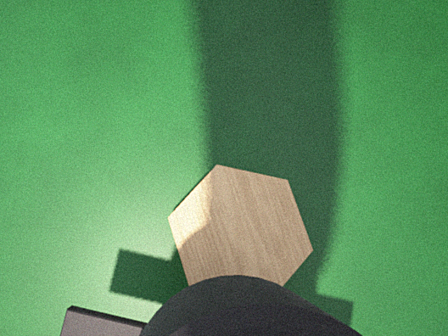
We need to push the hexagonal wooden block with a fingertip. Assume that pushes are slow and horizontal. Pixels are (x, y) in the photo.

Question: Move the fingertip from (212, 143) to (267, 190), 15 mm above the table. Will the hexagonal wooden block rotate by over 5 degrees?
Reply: Yes.
